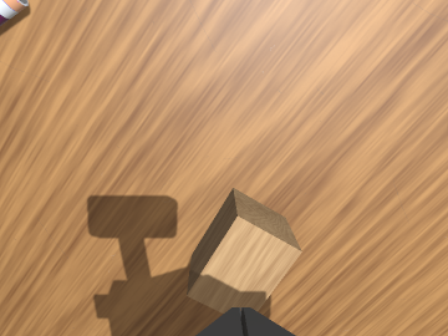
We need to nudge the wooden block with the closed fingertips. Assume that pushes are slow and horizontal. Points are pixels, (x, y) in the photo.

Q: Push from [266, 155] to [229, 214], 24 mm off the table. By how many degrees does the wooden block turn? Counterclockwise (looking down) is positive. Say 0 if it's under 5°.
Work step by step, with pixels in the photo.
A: In the photo, it goes mostly down.
The center of mass is at [239, 253].
The push's line passes left of the center of mass.
Pushing down, left of the center of mass, turns it counterclockwise.
Answer: 30
